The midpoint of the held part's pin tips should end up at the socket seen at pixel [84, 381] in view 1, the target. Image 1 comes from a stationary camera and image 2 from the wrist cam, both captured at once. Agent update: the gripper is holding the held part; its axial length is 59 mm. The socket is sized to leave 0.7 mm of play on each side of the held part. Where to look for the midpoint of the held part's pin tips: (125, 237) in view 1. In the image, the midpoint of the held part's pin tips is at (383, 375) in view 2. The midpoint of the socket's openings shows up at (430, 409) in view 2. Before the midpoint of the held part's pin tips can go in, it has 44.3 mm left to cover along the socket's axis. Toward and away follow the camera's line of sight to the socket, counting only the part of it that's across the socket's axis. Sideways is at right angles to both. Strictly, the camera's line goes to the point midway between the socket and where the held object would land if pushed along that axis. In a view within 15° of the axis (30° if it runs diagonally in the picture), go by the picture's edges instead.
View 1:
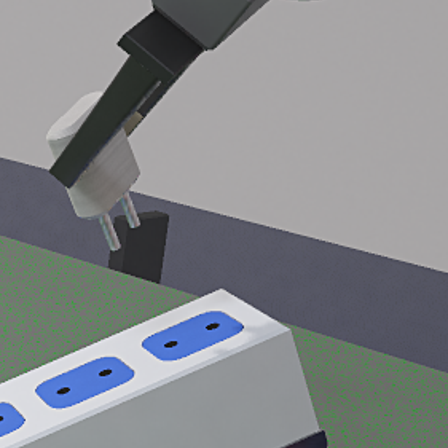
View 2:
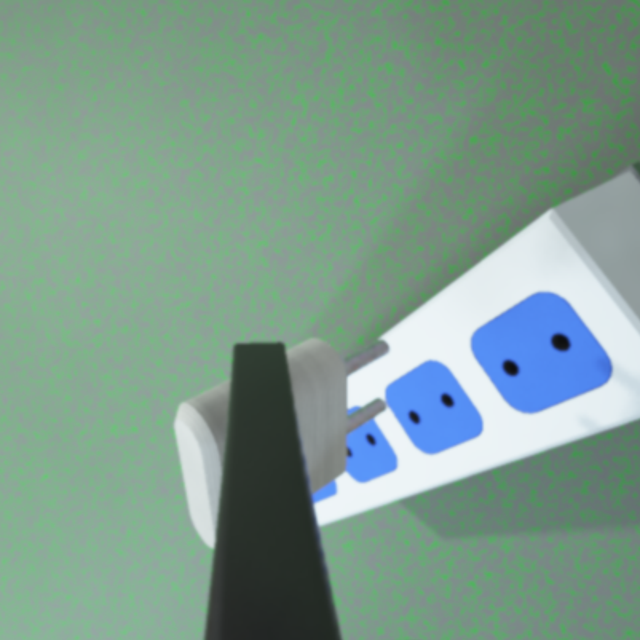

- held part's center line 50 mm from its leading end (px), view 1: (84, 130)
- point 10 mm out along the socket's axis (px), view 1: (77, 360)
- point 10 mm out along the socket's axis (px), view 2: (412, 421)
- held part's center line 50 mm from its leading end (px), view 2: (229, 466)
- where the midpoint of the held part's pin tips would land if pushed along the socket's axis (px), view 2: (478, 318)
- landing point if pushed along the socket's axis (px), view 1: (155, 330)
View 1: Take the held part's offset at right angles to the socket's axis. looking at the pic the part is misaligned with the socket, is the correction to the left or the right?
to the left
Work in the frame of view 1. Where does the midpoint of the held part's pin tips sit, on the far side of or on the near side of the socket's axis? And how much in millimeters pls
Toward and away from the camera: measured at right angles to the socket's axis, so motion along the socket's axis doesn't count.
far side, 28.0 mm
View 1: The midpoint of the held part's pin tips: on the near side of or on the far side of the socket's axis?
far side
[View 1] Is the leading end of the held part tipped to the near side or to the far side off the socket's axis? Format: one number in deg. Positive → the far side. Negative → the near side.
1
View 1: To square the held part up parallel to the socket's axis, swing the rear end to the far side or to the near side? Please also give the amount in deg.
far side, 1°
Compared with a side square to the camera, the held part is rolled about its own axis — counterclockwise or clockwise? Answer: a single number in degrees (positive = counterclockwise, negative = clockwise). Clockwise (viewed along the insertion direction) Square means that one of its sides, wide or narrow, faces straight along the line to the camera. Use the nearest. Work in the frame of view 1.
-34
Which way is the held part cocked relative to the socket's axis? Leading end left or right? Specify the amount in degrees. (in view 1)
right, 3°
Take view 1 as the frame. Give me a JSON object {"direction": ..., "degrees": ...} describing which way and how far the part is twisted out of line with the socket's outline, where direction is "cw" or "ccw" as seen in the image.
{"direction": "ccw", "degrees": 39}
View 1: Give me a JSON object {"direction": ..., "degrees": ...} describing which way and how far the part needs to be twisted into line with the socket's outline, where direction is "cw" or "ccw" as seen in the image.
{"direction": "cw", "degrees": 39}
